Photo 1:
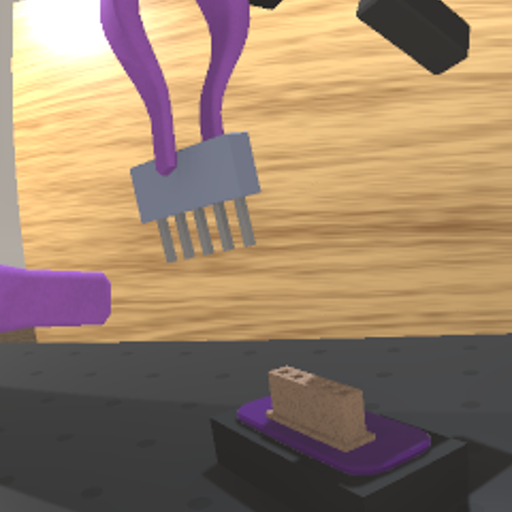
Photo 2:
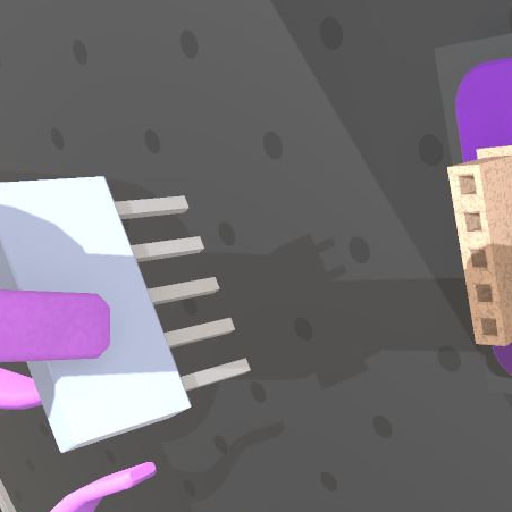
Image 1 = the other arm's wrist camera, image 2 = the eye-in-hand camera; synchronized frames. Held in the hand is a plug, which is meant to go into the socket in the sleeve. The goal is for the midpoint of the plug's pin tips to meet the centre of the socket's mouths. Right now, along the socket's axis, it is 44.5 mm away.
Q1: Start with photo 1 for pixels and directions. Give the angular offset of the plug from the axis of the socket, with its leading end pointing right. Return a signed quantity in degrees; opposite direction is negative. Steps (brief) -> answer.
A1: Leading end at (209, 254)
30 mm back along its center line: (185, 153)
If it were straight, that would be at (200, 151)
The difference has a component of 15.5 px left
At about 3.41 px/mm, that's 15.5 / 3.41 = 4.5 mm
Its back end leans asin(4.5 / 30) = 9° that way, so its leading end points right
Final answer: +9

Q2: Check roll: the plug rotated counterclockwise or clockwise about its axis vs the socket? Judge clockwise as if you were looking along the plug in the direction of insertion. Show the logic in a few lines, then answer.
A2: Across its leading end, its midline runs from (169, 262) to (253, 245)
Matched to the socket, that would run from (185, 257) to (236, 250)
So it's rolled about 21° counterclockwise
Final answer: Counterclockwise

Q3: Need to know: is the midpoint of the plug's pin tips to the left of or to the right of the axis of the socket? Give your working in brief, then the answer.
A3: Leading end at (209, 254), socket at (311, 380)
Gap along the axis ≈ 44.5 mm
Pushed straight in, it lands at (227, 399)
Its miss has a component of 86.7 px left
Scale that way ≈ 3.16 px/mm
Offset = 86.7 / 3.16 = 27.4 mm
Final answer: Left

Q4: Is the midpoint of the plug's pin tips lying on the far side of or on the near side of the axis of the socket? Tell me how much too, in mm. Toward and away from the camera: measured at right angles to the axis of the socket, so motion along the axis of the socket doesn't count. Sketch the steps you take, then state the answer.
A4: Photo 1: leading end at (209, 254), socket at (311, 380)
Photo 2: leading end at (214, 284), socket at (477, 259)
Let g be the gap along the axis, d the offset away from photo 1's camera, and s the offset to the right in photo 1
s ≈ -27.5 mm
In photo 1 it looks 39.0 mm out along the axis: 0.95 g + 0.31 d + 0.02 s = 39.0
In photo 2 it looks 46.1 mm out along the axis: 0.61 g - 0.62 d - 0.5 s = 46.1
Solving: g = 44.4 mm, d = -8.5 mm
Final answer: Near side, 8.5 mm

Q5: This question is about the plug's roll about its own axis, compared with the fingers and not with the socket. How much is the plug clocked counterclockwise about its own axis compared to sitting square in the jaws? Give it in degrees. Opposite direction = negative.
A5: +19
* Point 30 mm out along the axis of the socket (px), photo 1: (303, 289)
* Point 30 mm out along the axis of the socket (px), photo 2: (387, 300)
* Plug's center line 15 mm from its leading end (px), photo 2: (131, 301)
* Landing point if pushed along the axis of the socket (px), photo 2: (375, 231)

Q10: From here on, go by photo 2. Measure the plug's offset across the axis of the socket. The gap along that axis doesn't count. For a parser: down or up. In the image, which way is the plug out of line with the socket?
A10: up

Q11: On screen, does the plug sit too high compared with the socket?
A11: Yes
